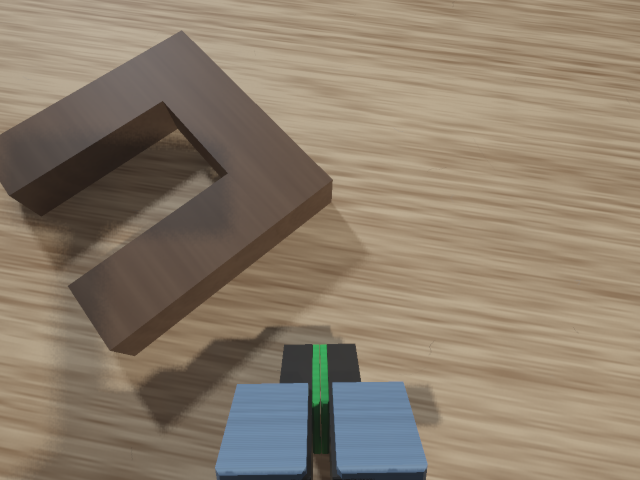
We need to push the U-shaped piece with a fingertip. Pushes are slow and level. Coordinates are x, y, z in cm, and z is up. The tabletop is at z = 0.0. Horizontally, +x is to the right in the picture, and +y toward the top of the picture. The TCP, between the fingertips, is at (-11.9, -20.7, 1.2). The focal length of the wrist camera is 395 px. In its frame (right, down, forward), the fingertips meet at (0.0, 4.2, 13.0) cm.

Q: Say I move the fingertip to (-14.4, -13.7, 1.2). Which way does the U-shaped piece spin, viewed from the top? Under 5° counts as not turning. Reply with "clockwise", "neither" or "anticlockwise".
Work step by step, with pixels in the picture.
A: The push goes from (320, 367) to (256, 182).
In the picture, it goes mostly up.
The center of mass is at (174, 166).
The push's line passes right of the center of mass.
Pushing up, right of the center of mass, turns it counterclockwise.
Answer: anticlockwise

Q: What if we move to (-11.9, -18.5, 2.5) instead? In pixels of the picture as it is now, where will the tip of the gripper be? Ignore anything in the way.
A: (320, 292)

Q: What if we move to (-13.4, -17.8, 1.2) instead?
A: (276, 282)

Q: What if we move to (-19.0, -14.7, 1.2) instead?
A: (135, 203)
